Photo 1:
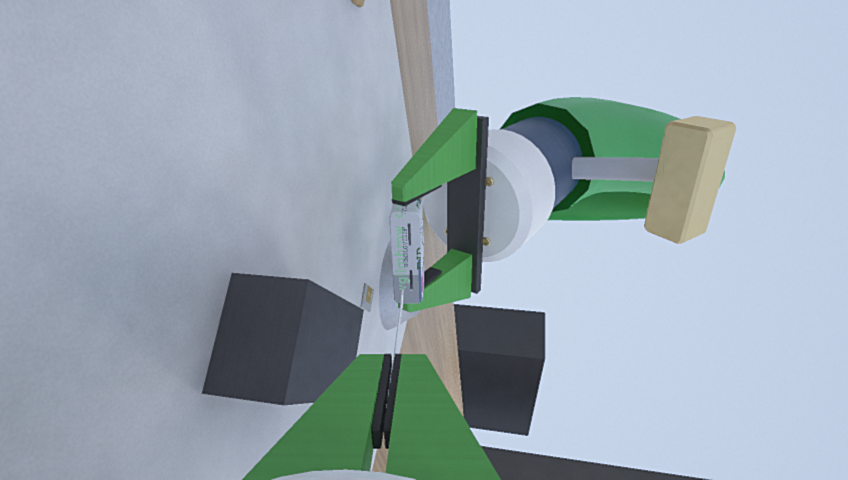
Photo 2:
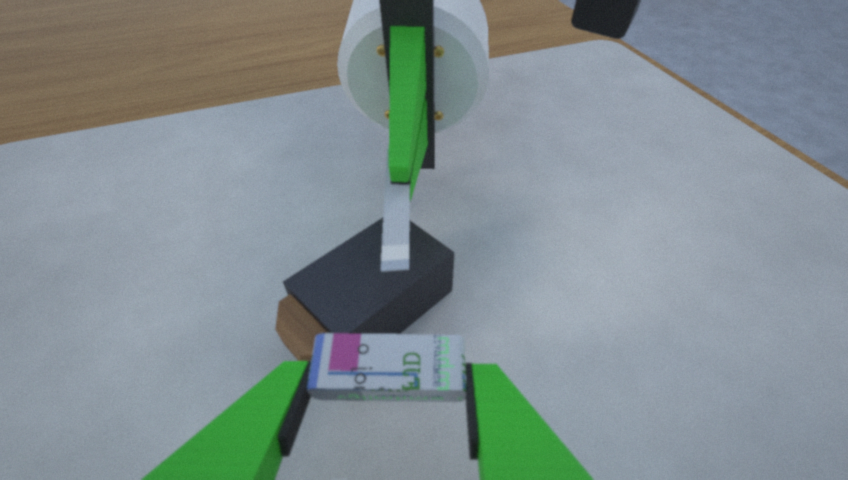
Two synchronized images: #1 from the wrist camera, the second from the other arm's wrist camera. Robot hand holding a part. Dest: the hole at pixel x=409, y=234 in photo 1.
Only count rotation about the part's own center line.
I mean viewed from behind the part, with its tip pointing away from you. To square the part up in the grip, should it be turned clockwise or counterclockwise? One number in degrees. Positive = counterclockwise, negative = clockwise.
6
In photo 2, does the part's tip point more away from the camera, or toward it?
toward
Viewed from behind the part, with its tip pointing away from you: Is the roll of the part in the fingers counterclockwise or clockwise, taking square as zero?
clockwise
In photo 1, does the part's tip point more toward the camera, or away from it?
away
